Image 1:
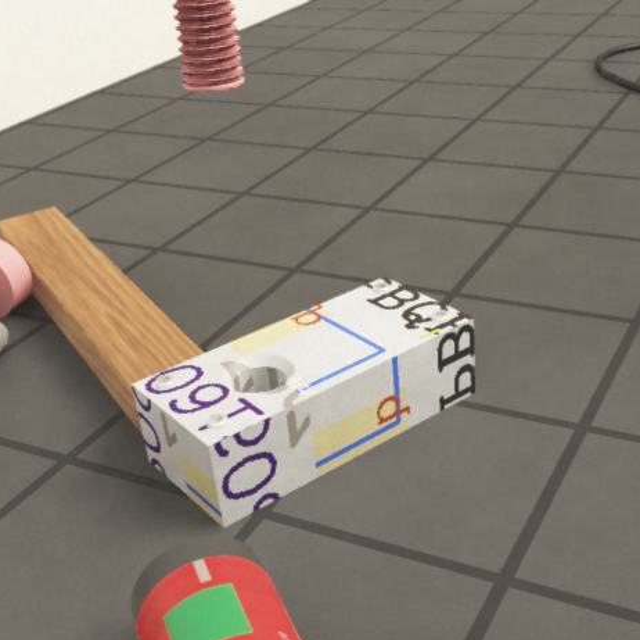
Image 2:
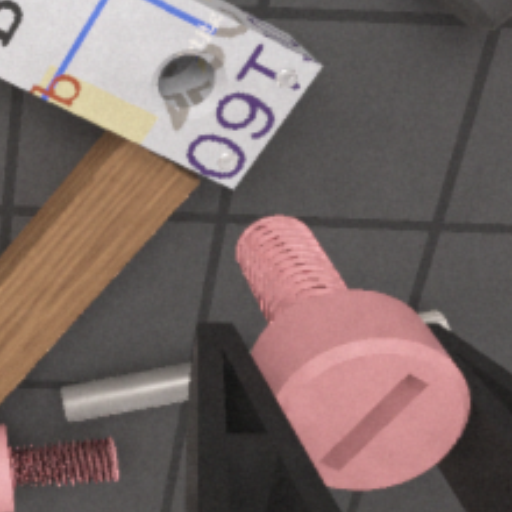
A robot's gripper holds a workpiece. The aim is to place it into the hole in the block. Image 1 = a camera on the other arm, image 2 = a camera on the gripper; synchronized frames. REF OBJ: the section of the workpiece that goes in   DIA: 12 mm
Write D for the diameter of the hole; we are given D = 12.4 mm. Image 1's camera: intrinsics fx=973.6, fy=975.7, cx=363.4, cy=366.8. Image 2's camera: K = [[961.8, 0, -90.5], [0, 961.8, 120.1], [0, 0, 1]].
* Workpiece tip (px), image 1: [214, 85]
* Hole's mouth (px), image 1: [258, 373]
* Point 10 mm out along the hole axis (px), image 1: [252, 333]
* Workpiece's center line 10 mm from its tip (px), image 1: [207, 30]
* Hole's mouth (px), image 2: [188, 85]
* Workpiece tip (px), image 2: [274, 247]
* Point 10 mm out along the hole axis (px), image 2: [201, 103]
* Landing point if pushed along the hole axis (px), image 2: [176, 92]
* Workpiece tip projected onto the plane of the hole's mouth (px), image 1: [256, 366]
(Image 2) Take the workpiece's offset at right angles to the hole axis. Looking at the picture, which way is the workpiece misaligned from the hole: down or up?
Down
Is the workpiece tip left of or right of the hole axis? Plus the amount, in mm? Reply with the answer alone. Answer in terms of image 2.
Left, 2.4 mm
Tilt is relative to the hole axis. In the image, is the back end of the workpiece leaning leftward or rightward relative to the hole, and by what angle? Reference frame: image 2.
Leftward, 2.1°
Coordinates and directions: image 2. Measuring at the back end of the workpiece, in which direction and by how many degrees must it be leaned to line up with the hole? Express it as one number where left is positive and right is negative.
-2.1°
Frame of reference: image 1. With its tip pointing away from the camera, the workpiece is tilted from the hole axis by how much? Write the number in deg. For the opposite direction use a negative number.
-1.9
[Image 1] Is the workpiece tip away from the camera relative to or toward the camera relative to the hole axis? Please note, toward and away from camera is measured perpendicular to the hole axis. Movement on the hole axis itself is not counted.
Away
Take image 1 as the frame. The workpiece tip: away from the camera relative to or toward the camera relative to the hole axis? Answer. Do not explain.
Away
